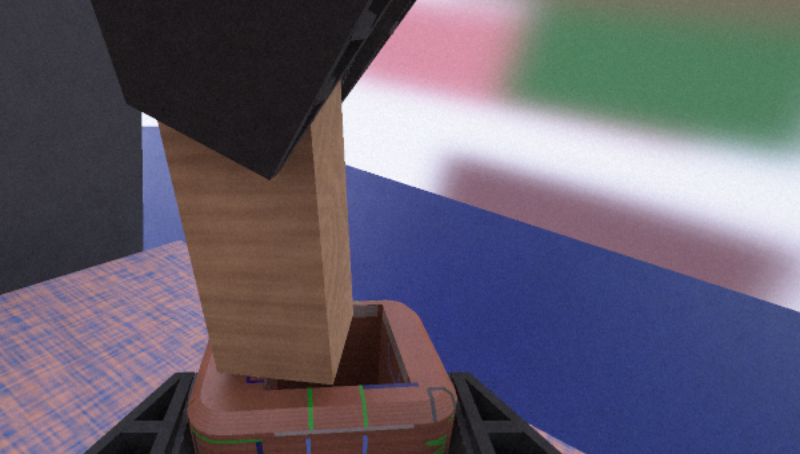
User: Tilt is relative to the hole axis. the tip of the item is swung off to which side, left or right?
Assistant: right
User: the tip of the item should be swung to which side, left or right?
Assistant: left
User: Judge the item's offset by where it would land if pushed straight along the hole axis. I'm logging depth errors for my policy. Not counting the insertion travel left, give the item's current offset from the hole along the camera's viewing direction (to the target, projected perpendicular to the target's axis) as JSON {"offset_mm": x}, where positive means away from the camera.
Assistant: {"offset_mm": -2.6}
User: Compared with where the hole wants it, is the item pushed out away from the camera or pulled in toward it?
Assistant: Pulled in
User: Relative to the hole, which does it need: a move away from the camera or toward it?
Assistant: away
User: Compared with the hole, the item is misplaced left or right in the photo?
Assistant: Left
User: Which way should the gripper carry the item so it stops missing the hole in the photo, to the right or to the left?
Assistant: It should carry it to the right.
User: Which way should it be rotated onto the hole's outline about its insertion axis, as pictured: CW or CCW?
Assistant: CCW
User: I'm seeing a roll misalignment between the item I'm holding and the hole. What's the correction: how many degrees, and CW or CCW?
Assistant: 16.5° CCW
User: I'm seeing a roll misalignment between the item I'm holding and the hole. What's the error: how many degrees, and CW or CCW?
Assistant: 16.5° CW
